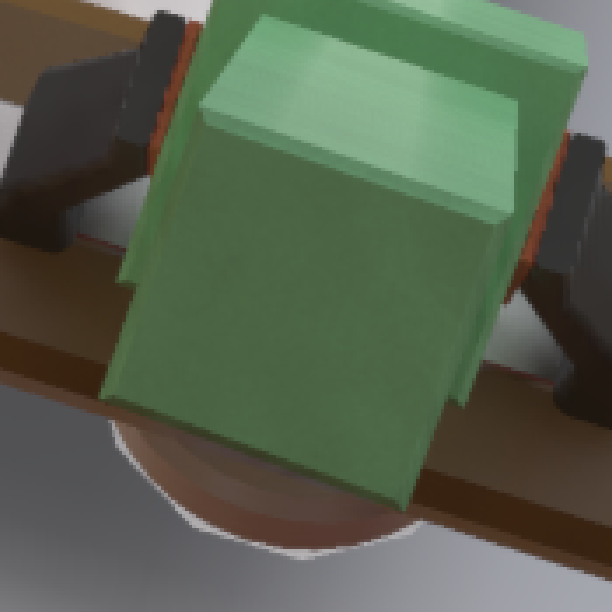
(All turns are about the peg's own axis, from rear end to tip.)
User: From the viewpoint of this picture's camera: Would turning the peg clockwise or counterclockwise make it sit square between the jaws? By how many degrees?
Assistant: Counterclockwise, 3°

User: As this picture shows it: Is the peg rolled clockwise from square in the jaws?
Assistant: Yes
